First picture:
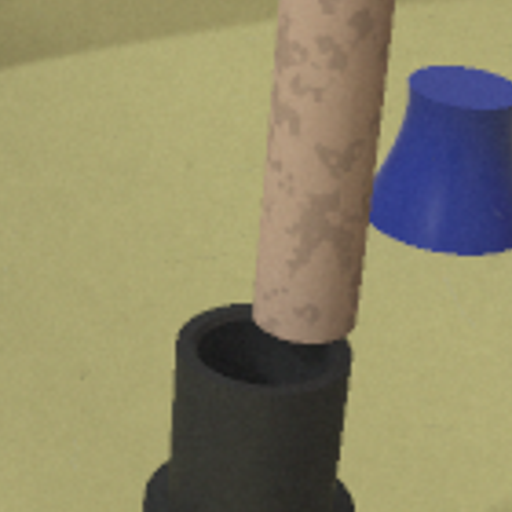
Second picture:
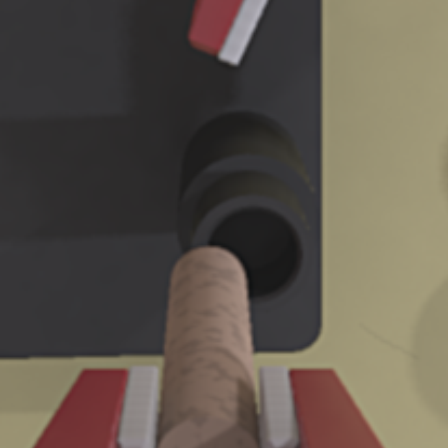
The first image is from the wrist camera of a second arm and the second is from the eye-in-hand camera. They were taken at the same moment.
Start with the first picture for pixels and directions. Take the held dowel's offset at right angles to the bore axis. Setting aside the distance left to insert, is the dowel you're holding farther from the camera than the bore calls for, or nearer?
Farther

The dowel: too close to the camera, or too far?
Too far
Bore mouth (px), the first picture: (264, 346)
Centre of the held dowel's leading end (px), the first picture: (304, 316)
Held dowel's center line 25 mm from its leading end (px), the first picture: (333, 37)
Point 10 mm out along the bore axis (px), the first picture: (274, 237)
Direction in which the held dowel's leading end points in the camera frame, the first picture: [-0.05, 0.79, 0.61]
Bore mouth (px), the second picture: (252, 255)
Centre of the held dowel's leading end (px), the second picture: (208, 283)
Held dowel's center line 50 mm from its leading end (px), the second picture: (208, 435)
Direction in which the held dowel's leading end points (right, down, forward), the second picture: [0.00, -0.30, 0.95]
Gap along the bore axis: 0.2 mm
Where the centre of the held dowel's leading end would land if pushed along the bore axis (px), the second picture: (208, 282)
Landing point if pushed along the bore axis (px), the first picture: (304, 318)

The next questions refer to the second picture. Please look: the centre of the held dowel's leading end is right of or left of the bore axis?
Left

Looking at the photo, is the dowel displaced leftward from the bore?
Yes
